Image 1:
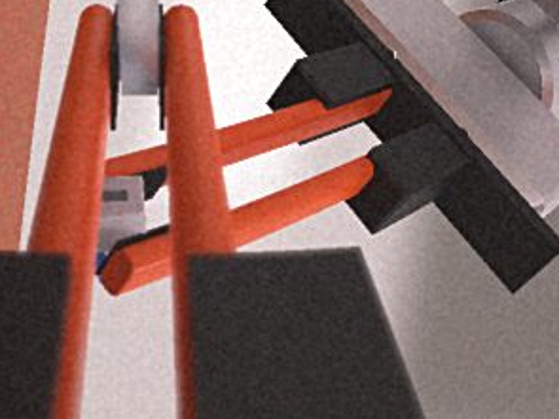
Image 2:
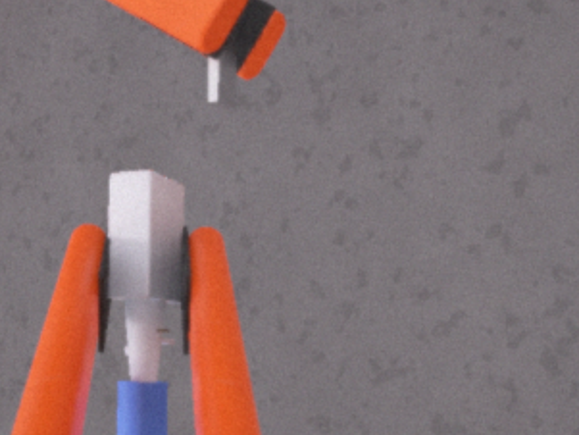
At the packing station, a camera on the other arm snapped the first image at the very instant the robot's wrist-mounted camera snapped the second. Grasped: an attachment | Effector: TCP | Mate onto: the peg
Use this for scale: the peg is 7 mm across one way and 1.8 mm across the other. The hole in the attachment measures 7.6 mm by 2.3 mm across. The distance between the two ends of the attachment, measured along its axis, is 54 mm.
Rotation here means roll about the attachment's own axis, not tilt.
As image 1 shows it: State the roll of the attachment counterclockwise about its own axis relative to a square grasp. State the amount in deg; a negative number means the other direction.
-27.8
